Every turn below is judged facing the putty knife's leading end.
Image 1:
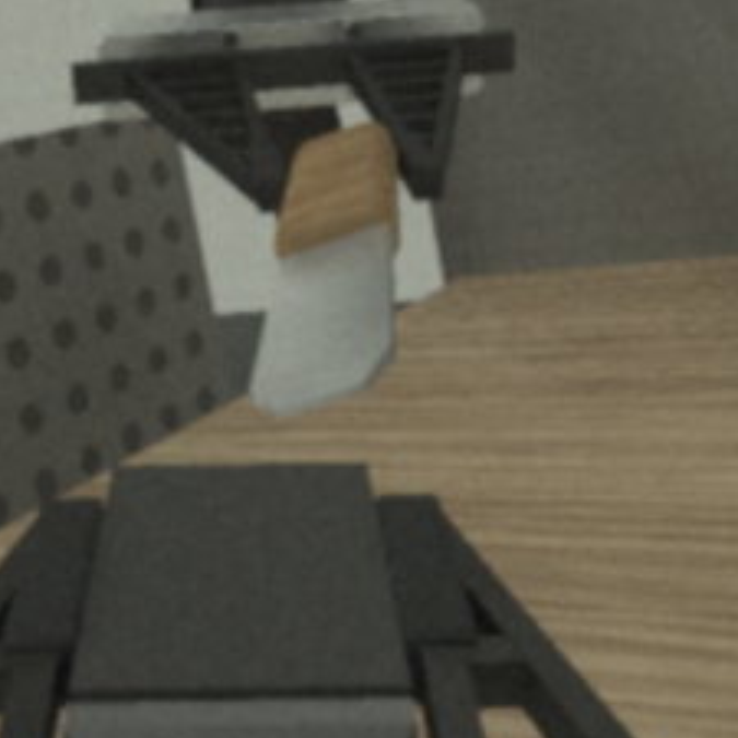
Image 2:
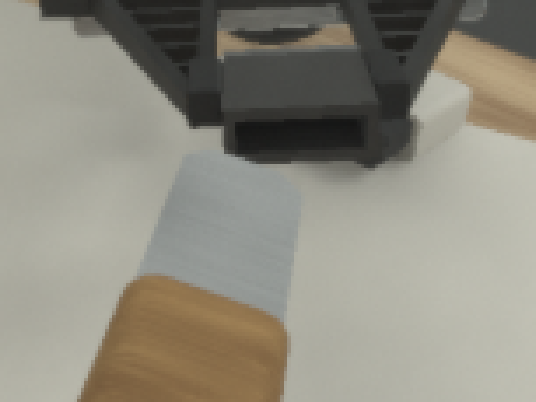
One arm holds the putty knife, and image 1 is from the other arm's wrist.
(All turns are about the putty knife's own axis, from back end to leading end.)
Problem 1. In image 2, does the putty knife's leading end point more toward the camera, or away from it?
away
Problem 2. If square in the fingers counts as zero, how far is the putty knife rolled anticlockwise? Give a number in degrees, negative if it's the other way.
18.2
